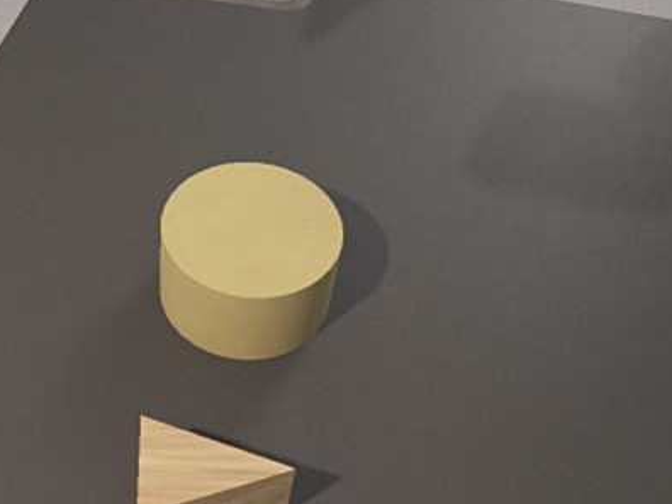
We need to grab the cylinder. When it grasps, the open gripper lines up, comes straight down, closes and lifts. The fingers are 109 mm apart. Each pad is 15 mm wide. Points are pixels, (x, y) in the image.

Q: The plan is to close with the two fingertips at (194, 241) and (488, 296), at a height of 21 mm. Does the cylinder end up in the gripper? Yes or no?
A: No
